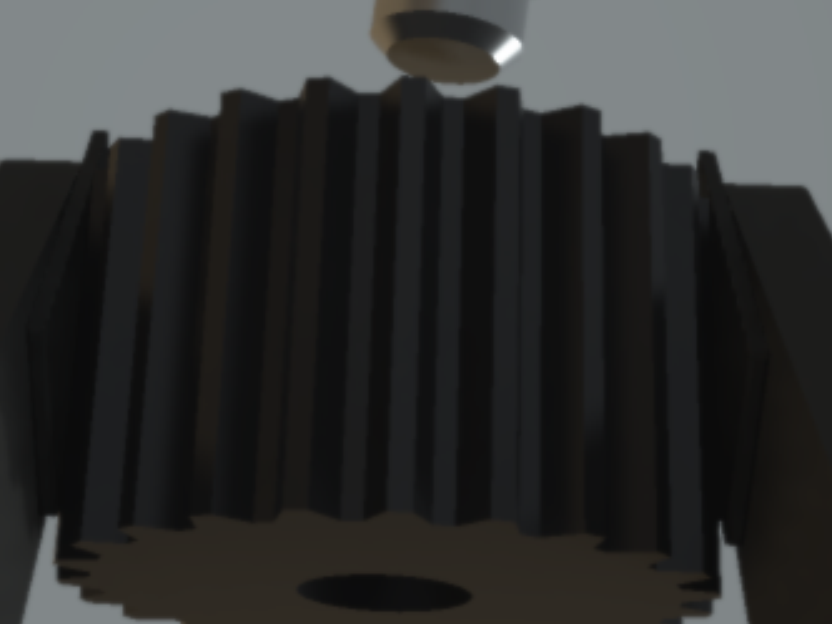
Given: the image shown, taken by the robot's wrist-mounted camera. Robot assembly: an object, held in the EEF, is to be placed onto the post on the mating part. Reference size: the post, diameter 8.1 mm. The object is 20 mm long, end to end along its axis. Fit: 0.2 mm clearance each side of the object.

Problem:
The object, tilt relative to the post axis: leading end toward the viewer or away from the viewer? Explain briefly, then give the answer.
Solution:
If it were straight, the object would be seen about 72° from end-on
It's seen about 67° from end-on
Its rear end leans 72 - 67 = 5° toward the viewer, so its leading end points away from the viewer
So: Away

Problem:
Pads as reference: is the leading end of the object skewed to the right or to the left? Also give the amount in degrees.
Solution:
0 deg

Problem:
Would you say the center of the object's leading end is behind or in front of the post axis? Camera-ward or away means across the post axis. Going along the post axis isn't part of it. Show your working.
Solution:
Leading end at (397, 212), post at (443, 61)
Gap along the axis ≈ 8.2 mm
Pushed straight on, it lands at (419, 69)
Its miss has a component of 10.8 px away from the viewer
Scale that way ≈ 7.32 px/mm
Offset = 10.8 / 7.32 = 1.5 mm
So: Behind

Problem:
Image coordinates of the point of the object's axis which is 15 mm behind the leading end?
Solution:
(387, 494)

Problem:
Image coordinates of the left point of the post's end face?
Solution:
(386, 53)

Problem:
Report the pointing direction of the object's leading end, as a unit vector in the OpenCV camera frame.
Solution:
[0.05, -0.92, 0.40]

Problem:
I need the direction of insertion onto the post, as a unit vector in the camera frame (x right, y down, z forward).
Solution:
[0.16, -0.93, 0.32]

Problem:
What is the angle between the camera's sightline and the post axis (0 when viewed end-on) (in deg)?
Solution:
67 deg
